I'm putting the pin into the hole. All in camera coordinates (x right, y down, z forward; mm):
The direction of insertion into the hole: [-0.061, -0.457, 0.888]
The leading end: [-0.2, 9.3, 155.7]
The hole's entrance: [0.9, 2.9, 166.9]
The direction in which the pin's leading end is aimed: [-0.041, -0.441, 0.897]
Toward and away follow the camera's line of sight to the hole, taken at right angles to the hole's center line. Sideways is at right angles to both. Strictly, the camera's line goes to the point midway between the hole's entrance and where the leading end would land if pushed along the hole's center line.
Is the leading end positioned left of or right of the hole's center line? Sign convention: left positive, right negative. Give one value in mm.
2

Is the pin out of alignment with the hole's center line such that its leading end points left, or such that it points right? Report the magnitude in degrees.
1.0° right

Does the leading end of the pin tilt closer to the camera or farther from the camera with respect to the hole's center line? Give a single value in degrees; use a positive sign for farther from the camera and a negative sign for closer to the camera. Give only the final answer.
1.2

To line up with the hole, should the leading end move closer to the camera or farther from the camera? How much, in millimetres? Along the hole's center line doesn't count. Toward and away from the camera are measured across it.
0 mm
